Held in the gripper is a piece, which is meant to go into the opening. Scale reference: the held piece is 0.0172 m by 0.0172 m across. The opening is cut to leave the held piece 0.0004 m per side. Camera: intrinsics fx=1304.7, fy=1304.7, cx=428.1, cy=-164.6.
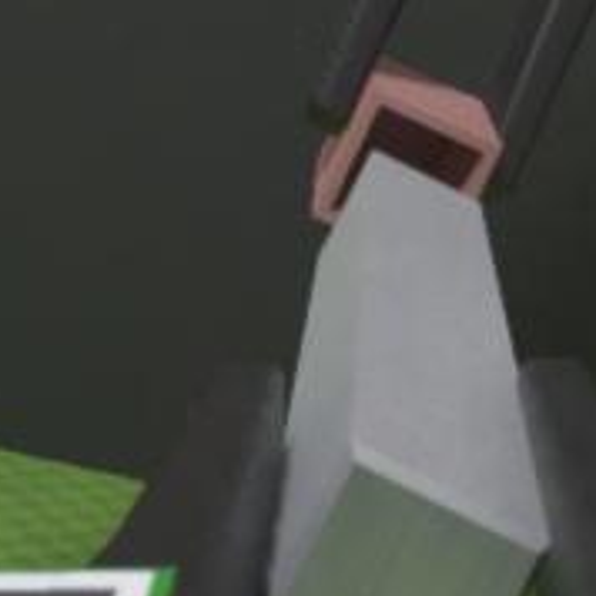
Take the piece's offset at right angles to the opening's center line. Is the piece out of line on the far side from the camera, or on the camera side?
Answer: On the far side from the camera, 3.8 mm.
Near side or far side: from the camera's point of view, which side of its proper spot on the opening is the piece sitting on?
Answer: Far side
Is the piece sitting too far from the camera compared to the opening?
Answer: Yes
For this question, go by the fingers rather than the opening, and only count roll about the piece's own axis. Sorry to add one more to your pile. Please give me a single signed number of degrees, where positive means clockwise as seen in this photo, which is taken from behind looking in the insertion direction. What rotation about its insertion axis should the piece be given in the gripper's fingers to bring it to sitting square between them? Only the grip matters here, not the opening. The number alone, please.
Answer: -27
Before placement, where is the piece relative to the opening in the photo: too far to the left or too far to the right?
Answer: It's too far to the left.
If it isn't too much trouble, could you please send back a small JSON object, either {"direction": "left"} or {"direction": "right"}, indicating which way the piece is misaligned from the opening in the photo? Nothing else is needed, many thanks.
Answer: {"direction": "left"}
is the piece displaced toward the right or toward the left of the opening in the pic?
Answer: toward the left
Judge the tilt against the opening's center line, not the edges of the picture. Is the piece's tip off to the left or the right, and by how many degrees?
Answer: The right, 2°
